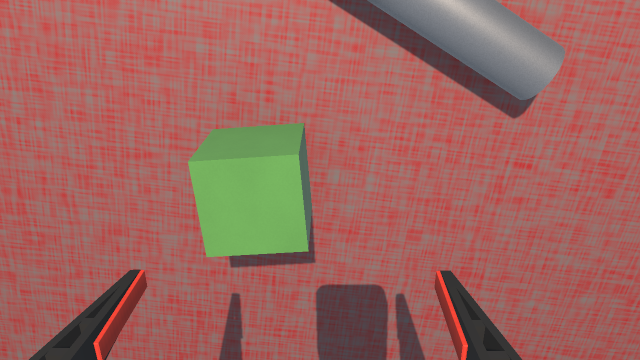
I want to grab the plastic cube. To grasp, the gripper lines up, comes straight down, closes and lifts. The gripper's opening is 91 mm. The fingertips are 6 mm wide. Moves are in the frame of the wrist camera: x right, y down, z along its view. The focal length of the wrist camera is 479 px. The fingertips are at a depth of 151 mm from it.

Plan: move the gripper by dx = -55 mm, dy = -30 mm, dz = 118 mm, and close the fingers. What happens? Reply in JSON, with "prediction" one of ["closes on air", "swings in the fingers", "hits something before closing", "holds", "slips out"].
{"prediction": "hits something before closing"}

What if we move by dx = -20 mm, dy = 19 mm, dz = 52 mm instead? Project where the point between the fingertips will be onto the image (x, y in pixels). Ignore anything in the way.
[249, 297]

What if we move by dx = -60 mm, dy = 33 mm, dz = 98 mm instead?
[186, 302]

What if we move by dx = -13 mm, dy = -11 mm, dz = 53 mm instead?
[267, 227]

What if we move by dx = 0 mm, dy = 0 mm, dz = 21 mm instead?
[293, 266]
